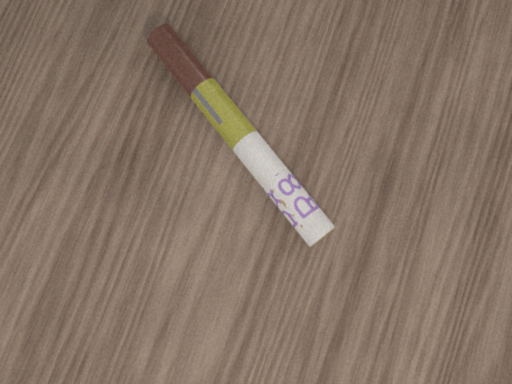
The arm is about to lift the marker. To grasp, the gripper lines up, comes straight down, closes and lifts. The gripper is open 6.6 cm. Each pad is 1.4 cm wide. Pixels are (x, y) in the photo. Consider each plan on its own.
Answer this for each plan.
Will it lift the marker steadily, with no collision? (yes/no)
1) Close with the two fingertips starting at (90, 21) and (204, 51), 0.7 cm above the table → no
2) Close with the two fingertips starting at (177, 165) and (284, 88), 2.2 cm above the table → no
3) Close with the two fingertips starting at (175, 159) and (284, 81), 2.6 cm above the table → no
